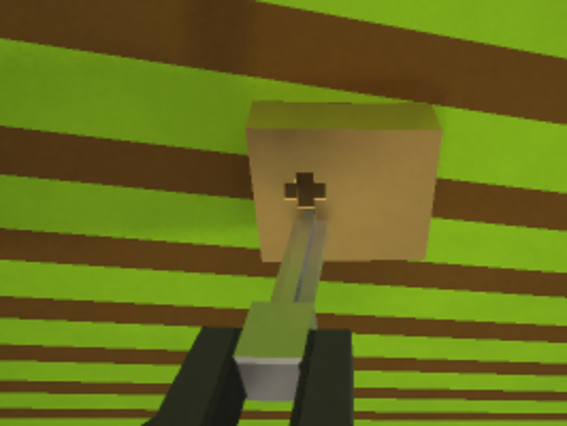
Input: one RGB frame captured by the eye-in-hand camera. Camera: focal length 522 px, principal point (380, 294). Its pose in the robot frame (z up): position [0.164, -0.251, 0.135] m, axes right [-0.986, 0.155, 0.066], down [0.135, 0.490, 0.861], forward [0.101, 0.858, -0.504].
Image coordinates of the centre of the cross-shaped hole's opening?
(305, 191)
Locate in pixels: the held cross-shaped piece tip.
(312, 224)
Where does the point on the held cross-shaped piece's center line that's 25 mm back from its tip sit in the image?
(300, 272)
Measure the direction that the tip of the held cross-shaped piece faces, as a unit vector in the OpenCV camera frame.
[0.04, -0.66, 0.75]
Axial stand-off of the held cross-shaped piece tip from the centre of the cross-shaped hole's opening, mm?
3 mm
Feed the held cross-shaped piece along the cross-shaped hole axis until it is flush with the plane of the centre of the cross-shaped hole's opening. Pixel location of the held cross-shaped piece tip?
(312, 220)
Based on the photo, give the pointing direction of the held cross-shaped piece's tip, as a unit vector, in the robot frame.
[-0.06, 0.32, -0.94]
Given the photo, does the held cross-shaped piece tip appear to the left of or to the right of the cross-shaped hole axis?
Right
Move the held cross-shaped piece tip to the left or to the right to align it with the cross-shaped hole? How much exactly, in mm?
Left, 3 mm
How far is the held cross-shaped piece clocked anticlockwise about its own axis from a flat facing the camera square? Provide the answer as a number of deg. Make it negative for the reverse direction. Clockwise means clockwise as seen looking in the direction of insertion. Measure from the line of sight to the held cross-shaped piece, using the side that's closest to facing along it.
17
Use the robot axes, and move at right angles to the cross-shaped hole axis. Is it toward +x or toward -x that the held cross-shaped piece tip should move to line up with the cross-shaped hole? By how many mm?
-x, 1 mm
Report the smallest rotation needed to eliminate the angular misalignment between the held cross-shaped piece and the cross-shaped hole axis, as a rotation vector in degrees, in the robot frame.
[-1, -7, -2]
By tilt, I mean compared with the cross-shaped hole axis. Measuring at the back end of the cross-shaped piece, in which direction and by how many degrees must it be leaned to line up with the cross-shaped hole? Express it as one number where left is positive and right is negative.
-7°
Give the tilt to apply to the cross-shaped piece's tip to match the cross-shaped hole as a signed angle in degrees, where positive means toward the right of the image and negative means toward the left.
-7°
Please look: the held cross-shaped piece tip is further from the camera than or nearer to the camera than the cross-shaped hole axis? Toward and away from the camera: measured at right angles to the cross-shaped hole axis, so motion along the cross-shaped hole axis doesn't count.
Further
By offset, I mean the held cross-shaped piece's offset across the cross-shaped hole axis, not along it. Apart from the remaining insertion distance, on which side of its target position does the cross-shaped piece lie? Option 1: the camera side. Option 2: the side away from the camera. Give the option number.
2
